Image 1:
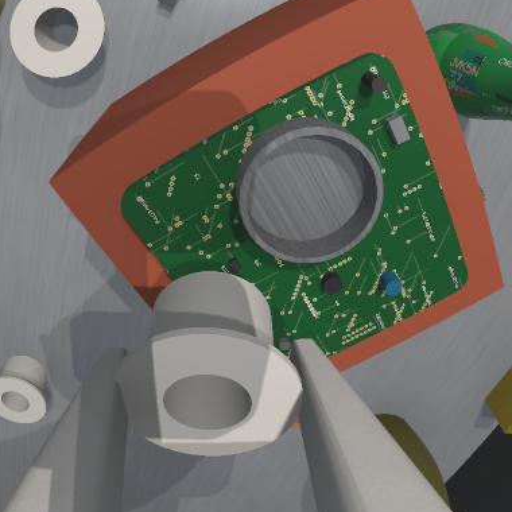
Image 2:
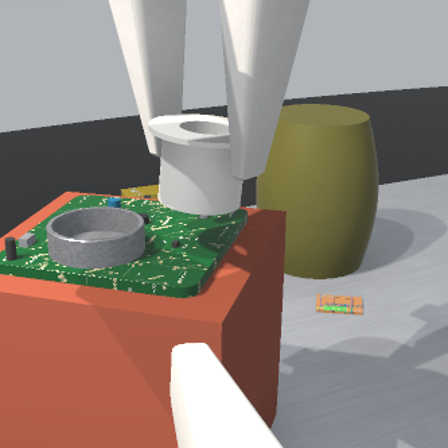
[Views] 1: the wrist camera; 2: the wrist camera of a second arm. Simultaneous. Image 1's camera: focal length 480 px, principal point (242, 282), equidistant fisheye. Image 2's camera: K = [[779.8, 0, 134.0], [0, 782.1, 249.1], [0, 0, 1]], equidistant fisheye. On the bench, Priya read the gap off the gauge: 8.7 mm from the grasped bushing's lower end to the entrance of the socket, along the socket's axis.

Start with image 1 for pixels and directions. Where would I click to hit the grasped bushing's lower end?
(211, 319)
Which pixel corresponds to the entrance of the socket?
(313, 199)
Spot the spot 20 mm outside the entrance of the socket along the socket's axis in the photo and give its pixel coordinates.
(332, 233)
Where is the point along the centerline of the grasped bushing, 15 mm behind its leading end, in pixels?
(209, 358)
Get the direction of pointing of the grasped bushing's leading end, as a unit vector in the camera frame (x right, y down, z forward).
[-0.01, -0.59, 0.80]
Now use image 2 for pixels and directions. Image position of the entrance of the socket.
(95, 222)
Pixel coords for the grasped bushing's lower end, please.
(199, 200)
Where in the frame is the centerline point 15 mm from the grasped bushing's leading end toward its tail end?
(202, 164)
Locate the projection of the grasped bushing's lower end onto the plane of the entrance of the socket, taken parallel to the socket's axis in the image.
(199, 221)
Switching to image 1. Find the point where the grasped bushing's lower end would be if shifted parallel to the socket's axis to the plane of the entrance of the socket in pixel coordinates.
(210, 301)
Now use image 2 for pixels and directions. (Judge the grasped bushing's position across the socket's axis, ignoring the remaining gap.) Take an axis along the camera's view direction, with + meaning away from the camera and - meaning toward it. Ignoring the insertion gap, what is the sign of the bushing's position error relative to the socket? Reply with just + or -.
-
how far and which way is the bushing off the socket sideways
42 mm right
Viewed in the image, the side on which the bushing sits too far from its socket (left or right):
Right
